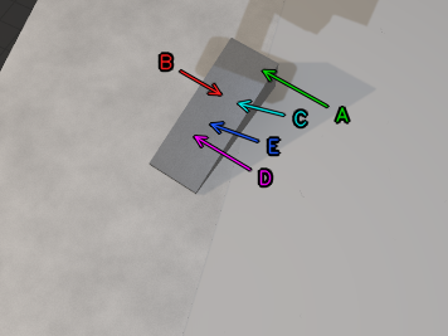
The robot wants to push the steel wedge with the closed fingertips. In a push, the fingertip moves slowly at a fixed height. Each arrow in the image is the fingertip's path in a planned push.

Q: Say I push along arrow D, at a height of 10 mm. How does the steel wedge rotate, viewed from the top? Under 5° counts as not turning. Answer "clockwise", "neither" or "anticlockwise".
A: clockwise
